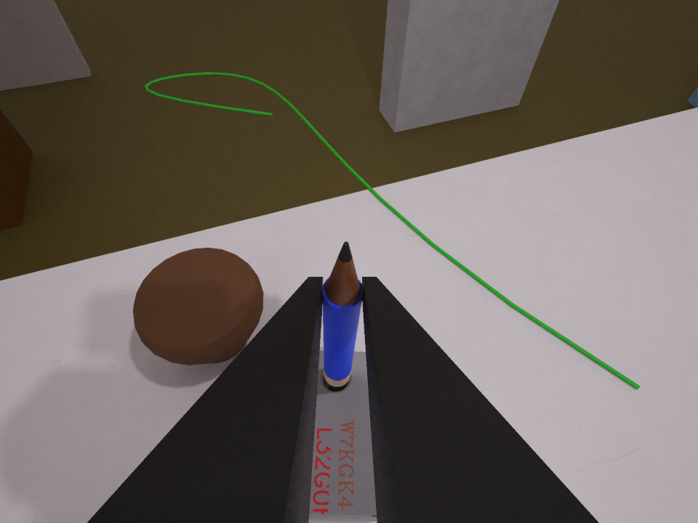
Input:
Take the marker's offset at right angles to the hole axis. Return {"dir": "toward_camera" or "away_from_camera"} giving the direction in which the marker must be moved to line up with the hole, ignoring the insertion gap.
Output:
{"dir": "away_from_camera"}
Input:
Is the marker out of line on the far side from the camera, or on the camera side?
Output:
On the camera side, 1.3 mm.
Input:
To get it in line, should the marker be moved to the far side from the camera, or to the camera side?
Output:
To the far side from the camera, 1.3 mm.
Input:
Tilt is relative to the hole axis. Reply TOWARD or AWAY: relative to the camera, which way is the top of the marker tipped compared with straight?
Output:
TOWARD
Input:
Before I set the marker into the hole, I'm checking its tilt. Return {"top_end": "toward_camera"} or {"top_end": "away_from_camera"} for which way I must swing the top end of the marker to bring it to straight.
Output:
{"top_end": "away_from_camera"}
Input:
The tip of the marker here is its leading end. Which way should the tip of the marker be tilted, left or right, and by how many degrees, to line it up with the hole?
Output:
Right, 2 degrees
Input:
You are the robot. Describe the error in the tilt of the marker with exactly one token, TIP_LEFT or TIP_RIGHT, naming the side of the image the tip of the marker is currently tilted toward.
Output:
TIP_LEFT
